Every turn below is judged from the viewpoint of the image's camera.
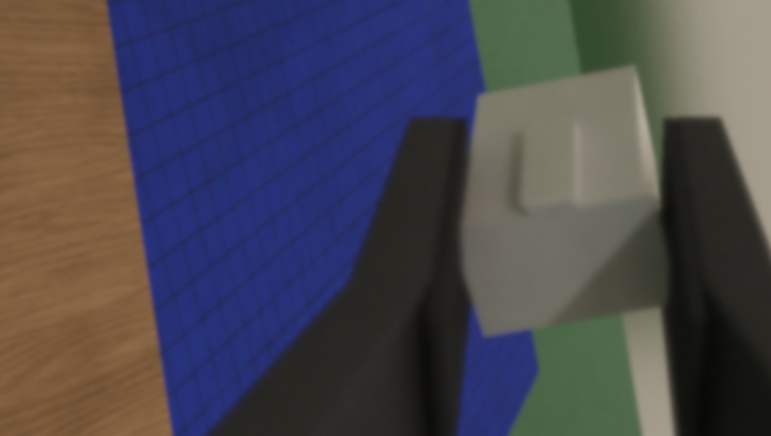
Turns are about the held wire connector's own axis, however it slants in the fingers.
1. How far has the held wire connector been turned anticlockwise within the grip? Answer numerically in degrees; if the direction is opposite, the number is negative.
12.3
